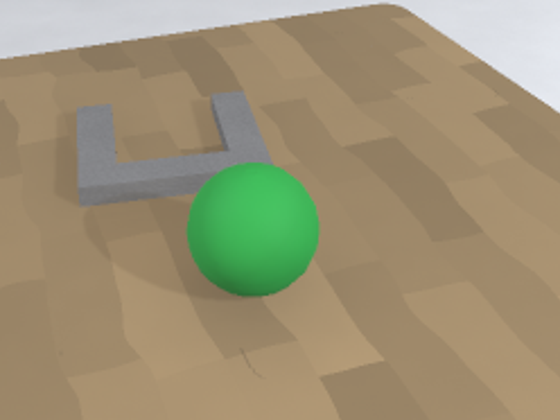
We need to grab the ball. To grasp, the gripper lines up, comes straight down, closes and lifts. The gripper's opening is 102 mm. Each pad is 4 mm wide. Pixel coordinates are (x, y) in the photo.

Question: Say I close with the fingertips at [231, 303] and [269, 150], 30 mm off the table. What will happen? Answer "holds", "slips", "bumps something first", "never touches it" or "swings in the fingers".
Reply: holds
